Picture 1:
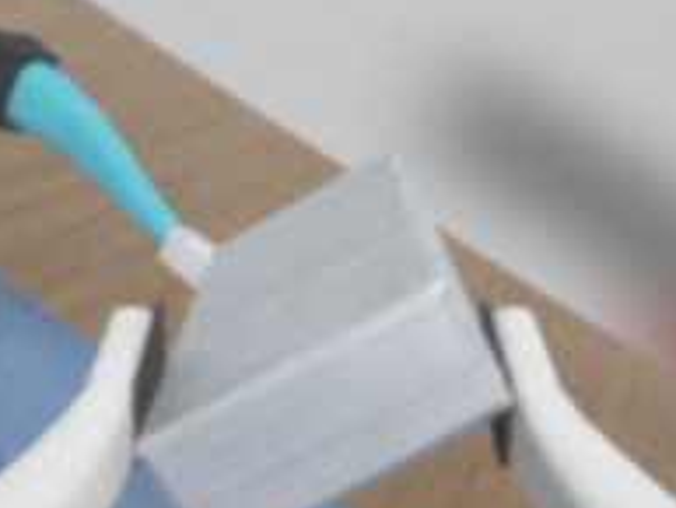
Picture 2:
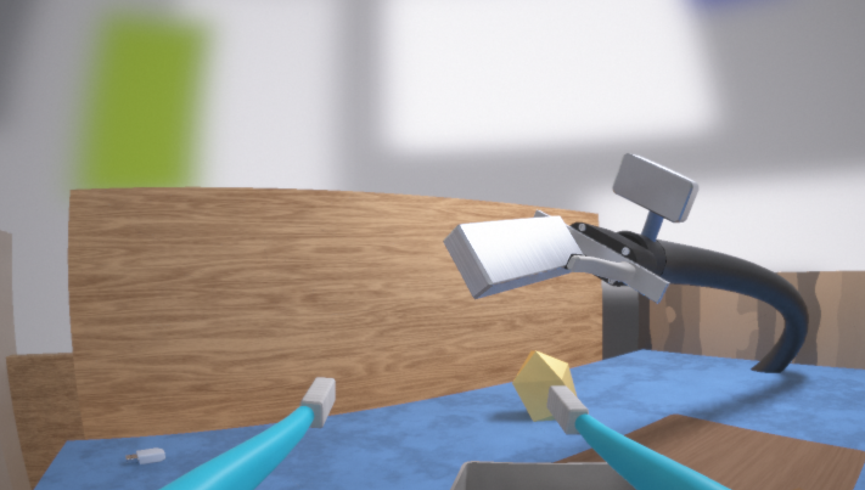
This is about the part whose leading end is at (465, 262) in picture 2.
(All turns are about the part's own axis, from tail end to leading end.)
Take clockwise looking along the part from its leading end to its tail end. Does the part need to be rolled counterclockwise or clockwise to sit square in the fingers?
Counterclockwise
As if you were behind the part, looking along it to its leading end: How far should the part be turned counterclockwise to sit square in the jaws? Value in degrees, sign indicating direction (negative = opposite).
-30
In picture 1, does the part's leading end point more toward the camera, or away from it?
Away
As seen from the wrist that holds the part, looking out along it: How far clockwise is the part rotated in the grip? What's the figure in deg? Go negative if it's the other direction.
-30
